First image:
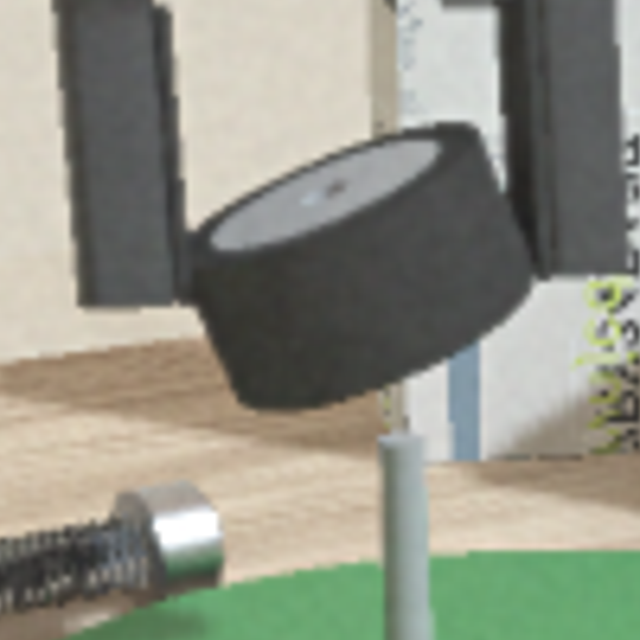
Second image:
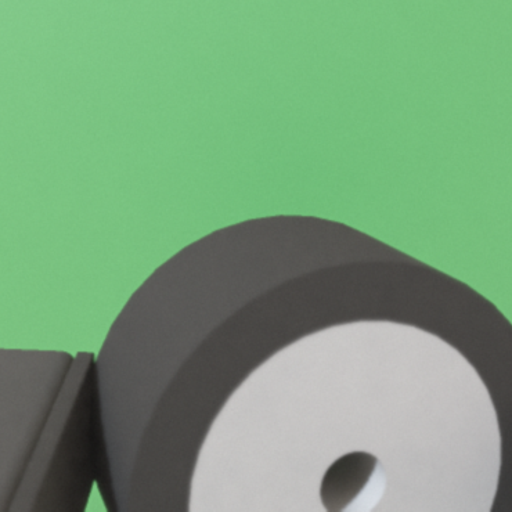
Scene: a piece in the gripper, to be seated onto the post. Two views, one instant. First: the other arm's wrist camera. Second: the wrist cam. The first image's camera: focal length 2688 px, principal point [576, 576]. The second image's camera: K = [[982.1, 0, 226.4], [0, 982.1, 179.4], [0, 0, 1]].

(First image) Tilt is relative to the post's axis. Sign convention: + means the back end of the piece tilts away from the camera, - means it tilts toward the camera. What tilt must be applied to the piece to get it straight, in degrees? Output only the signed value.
+4

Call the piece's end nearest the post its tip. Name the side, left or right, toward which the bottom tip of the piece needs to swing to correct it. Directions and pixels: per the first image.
left

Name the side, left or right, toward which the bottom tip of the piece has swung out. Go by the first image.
right

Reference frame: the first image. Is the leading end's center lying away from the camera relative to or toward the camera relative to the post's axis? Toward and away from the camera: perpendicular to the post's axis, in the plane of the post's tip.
Toward

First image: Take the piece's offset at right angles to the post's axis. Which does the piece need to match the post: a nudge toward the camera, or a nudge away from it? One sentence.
It needs a nudge away from the camera.

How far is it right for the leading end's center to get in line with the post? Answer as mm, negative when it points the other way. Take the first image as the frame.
1

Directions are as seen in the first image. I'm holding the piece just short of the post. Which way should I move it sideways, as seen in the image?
Right.
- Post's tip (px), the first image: [402, 438]
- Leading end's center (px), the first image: [388, 338]
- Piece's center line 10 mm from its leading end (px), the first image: [349, 249]
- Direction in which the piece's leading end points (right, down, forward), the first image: [0.36, 0.85, 0.37]
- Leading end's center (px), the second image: [272, 398]
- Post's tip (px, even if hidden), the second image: [248, 401]
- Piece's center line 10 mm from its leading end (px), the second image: [318, 448]
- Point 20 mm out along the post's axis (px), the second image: [239, 496]
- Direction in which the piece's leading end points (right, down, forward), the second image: [-0.31, -0.17, 0.93]
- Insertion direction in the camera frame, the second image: [0.06, -0.16, 0.99]
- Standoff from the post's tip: 12 mm
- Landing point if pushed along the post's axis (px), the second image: [273, 353]
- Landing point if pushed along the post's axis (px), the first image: [391, 452]

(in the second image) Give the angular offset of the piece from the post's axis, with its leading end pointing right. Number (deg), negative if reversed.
-22

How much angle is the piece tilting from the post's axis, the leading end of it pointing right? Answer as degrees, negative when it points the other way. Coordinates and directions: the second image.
-22
